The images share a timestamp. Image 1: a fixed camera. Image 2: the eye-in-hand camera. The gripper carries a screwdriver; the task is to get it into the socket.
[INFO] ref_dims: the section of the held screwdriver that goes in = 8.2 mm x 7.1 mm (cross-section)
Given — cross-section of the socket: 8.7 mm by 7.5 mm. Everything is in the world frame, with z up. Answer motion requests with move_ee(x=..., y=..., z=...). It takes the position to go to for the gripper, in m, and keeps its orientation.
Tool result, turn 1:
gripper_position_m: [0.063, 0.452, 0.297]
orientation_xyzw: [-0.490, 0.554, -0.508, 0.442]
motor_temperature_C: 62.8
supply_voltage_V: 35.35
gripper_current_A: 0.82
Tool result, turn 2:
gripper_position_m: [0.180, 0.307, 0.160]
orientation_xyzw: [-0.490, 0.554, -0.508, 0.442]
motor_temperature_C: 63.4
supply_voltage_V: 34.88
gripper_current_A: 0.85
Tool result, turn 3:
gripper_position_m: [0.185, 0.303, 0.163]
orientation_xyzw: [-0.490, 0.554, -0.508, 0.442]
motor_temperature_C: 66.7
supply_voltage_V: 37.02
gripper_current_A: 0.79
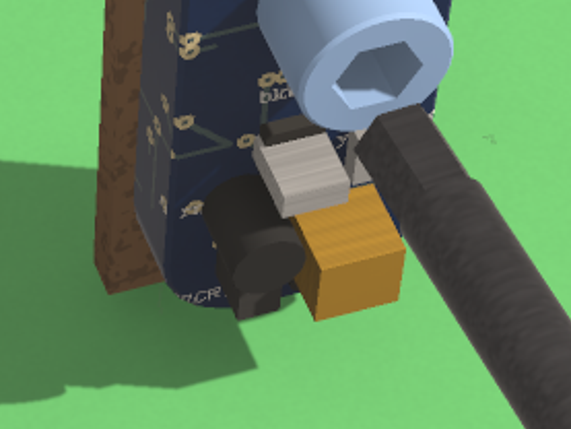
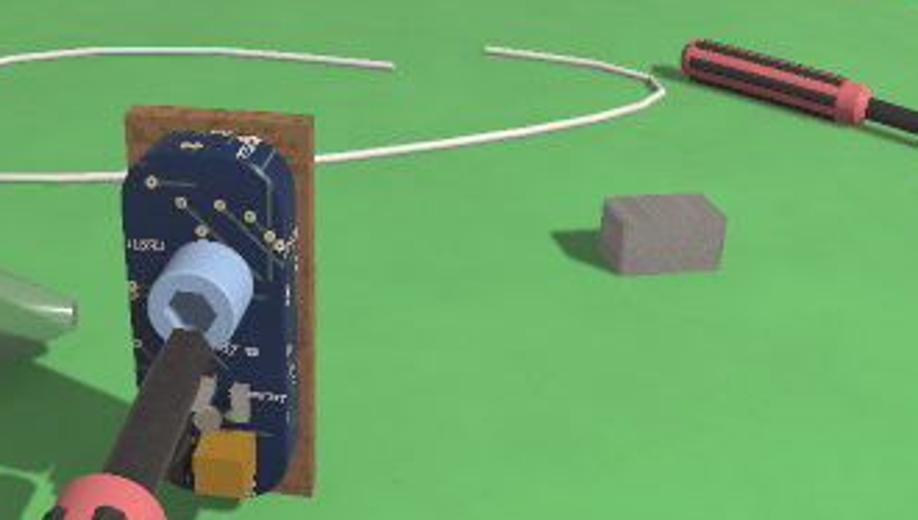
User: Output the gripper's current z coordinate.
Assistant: 0.163 m

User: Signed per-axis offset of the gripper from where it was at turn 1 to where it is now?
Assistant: [0.122, -0.149, -0.134]

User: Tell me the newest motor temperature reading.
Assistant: 66.7 C
